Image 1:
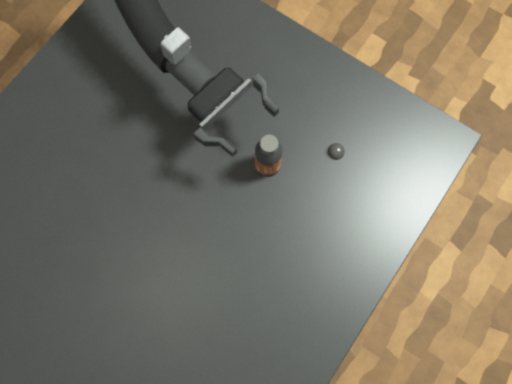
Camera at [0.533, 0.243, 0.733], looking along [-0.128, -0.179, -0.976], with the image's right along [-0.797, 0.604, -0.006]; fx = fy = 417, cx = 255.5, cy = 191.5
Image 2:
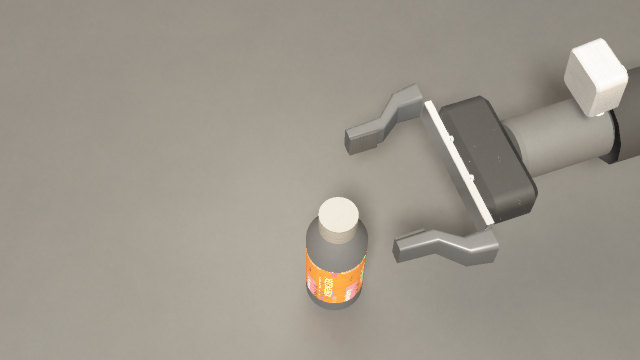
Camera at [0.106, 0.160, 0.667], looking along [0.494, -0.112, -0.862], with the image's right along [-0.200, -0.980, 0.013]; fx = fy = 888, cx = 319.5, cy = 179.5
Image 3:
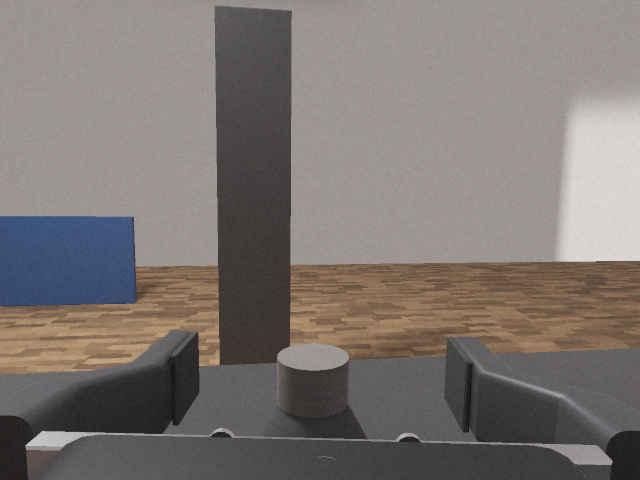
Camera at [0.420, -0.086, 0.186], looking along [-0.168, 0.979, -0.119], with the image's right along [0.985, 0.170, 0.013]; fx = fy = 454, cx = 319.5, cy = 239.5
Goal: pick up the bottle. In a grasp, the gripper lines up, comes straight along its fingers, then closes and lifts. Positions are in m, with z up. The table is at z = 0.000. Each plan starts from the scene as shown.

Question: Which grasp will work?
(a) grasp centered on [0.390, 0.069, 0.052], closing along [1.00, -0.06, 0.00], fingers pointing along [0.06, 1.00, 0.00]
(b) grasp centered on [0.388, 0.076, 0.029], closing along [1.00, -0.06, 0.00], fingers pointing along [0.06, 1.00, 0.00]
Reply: (b)

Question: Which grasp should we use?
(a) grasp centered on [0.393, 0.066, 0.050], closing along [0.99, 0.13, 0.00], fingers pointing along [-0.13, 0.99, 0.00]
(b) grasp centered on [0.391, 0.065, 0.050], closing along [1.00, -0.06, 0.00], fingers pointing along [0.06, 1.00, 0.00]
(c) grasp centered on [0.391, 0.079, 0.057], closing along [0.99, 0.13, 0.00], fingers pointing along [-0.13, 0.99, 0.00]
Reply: (c)

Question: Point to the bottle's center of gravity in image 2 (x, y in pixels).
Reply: [335, 256]

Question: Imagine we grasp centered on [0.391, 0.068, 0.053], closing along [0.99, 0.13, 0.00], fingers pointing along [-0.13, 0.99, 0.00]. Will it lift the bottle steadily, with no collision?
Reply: No

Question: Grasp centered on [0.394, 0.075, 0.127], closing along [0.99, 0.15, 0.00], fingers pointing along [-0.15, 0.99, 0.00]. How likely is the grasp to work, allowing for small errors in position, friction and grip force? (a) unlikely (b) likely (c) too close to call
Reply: c
